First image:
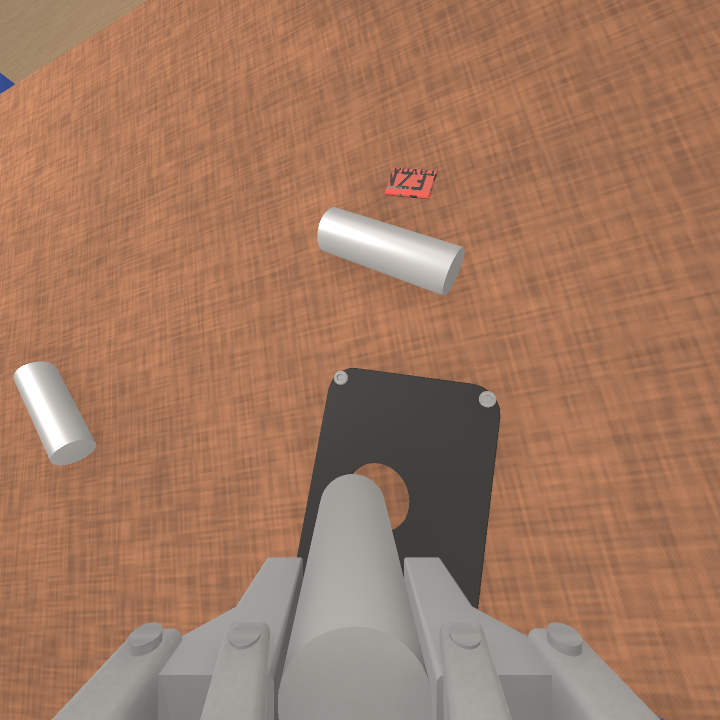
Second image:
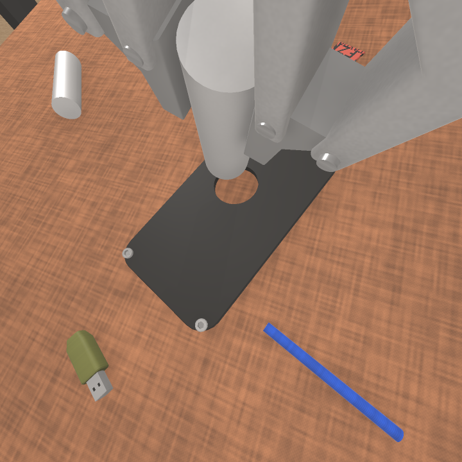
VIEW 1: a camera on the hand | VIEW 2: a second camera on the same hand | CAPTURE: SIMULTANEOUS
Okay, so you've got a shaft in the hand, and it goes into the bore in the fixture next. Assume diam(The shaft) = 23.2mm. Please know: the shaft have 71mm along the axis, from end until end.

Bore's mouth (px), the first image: (375, 498)
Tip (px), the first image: (352, 506)
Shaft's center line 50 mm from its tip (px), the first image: (353, 606)
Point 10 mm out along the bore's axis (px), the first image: (369, 502)
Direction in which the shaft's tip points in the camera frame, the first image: [0.00, 0.00, 1.00]
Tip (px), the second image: (226, 158)
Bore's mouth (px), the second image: (235, 183)
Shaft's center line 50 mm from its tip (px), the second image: (228, 99)
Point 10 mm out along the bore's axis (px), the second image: (233, 174)
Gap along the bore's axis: 22.5 mm
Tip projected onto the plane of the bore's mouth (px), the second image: (232, 181)
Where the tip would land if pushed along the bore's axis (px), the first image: (368, 495)
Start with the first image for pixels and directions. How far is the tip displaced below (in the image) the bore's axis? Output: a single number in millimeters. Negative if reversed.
-0.9
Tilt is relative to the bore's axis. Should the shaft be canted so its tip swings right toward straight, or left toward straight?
Right
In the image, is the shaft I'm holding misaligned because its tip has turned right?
No
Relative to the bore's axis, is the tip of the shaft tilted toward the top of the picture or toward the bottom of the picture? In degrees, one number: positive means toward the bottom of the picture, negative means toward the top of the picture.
-11.4
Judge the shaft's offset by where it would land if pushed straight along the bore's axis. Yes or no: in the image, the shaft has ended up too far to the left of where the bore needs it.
Yes
